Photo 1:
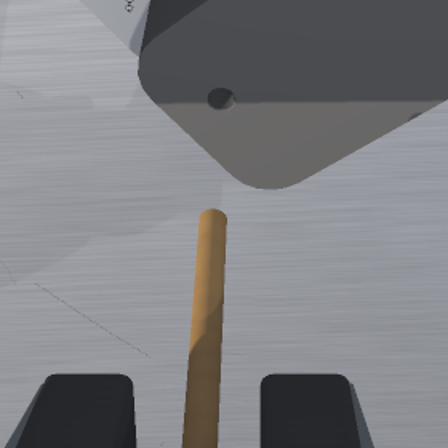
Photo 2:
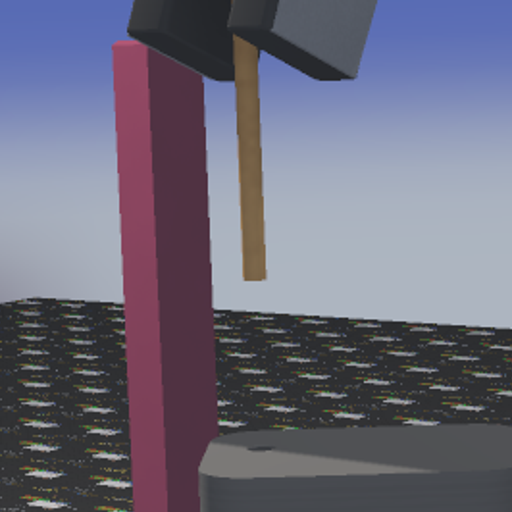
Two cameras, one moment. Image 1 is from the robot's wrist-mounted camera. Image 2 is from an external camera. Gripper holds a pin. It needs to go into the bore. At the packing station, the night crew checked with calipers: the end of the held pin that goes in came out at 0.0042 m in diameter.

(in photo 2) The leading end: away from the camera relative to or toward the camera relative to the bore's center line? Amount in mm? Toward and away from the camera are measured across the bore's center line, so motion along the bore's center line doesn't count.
away, 0.3 mm

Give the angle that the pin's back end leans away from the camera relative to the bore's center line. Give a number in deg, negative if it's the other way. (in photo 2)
0

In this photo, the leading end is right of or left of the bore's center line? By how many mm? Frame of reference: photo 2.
right, 0.1 mm

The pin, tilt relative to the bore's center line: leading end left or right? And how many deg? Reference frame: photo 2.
0°

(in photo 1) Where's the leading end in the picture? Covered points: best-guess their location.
[213, 218]

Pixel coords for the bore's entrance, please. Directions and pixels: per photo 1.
[221, 99]

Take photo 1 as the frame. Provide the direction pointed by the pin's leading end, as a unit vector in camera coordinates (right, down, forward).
[0.00, -0.66, 0.75]

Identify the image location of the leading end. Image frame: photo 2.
[254, 279]

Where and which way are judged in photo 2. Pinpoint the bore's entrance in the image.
[261, 448]

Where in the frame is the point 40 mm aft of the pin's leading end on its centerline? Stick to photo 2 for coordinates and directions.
[245, 56]

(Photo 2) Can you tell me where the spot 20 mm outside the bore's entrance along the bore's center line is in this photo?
[256, 339]

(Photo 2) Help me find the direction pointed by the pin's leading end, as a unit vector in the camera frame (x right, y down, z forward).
[0.03, 0.99, 0.10]

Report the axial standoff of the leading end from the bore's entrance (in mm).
30.8 mm

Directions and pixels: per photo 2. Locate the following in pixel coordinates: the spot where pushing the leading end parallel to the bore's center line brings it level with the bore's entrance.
[261, 447]

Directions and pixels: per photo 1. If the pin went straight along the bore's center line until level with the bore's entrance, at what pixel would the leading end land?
[220, 98]
